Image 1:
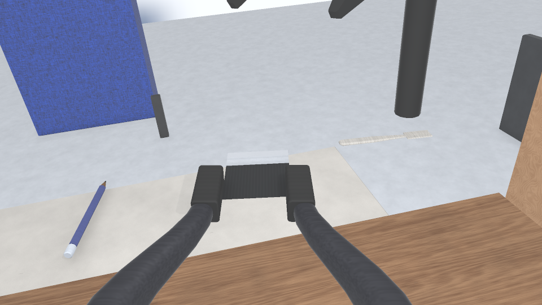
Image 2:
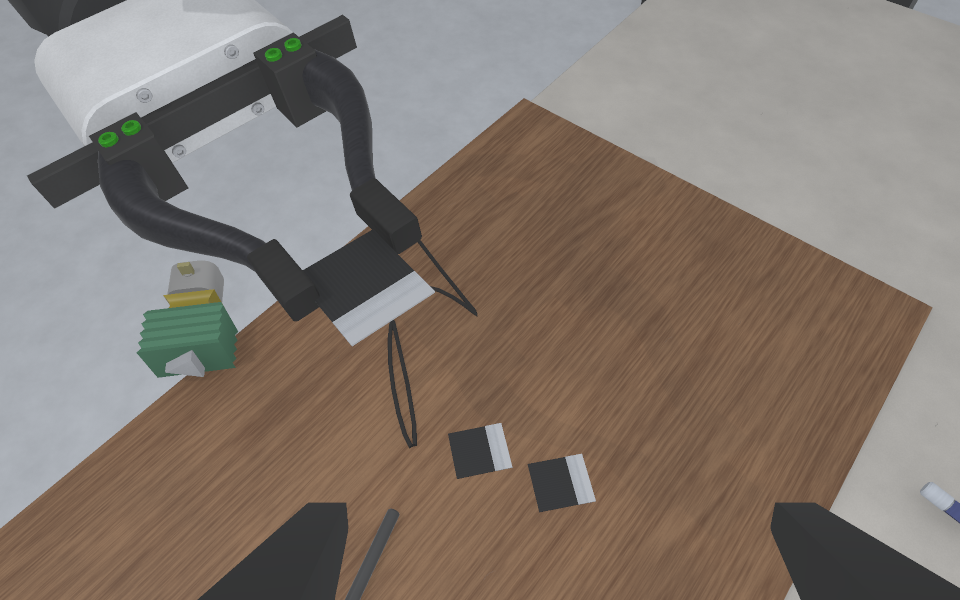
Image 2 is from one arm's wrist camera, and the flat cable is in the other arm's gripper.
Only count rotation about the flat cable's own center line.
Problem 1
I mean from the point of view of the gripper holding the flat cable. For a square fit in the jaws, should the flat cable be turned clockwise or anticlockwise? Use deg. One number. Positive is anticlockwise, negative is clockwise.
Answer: -3
